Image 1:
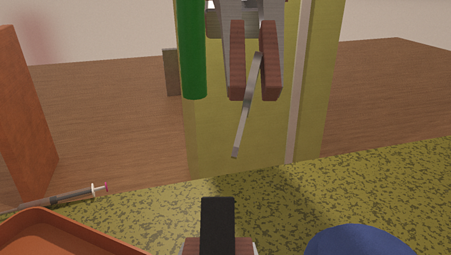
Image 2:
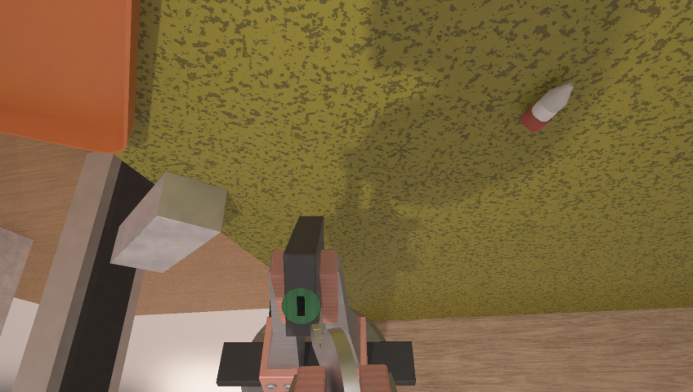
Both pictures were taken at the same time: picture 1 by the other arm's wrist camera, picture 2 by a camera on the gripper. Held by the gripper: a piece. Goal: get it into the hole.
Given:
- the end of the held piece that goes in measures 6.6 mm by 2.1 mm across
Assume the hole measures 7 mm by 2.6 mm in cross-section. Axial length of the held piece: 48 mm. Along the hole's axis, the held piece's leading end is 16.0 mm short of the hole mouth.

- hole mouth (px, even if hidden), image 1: (218, 201)
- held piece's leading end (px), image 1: (233, 157)
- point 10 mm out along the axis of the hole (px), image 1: (218, 173)
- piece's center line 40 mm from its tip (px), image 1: (254, 73)
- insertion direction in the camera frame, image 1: [0.00, 0.92, -0.40]
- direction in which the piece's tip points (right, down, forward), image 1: [-0.24, 0.86, -0.45]
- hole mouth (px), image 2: (300, 306)
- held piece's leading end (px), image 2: (313, 330)
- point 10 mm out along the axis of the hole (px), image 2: (297, 320)
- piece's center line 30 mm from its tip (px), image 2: (336, 385)
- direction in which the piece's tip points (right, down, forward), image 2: [-0.24, -0.12, 0.96]
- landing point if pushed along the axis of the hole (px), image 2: (317, 306)
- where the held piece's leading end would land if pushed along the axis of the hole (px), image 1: (234, 201)
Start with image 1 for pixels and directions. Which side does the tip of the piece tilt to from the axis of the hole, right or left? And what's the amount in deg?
left, 14°
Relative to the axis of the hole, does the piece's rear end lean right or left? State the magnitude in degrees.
right, 14°
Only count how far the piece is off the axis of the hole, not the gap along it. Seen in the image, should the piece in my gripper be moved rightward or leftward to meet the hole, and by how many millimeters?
Leftward, 5 mm
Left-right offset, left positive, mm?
-5 mm
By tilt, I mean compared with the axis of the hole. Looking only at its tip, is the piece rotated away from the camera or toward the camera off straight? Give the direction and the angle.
Toward the camera, 4°
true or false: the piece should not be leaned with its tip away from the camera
false
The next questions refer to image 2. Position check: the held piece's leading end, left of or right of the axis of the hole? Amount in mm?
right, 5 mm
